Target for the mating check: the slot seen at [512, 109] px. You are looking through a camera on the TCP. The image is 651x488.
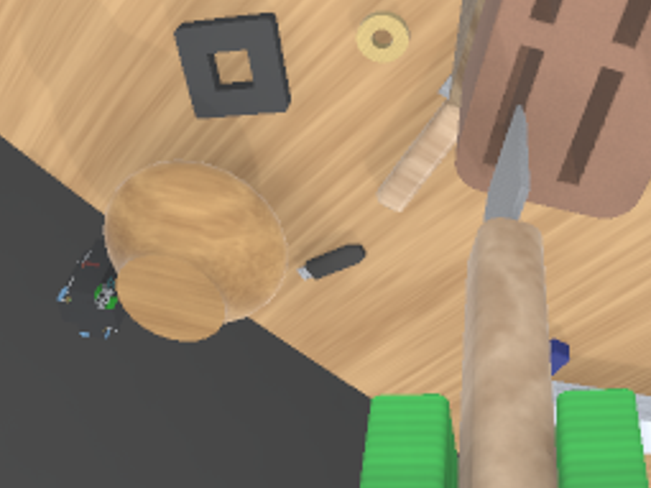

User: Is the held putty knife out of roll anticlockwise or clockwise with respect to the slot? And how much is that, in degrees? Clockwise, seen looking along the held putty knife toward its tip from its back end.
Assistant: 0°

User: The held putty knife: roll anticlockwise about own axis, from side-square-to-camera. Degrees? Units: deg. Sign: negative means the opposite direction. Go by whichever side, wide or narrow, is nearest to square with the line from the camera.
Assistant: -16

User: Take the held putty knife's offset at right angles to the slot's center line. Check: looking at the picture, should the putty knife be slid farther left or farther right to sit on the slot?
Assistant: Farther right

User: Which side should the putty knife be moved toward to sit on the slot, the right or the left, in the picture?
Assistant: right

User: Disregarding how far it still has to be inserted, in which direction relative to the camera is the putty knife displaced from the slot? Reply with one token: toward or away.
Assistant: away

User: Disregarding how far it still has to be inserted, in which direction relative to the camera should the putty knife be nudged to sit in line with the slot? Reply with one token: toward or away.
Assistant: toward

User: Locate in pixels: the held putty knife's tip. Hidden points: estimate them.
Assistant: (503, 150)

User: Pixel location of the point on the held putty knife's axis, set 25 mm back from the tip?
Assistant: (504, 220)

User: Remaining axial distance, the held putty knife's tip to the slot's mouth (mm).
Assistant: 1.5 mm

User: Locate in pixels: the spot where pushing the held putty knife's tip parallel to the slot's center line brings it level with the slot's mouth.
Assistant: (503, 146)

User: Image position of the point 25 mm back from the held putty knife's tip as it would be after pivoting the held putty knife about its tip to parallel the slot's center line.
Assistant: (504, 220)
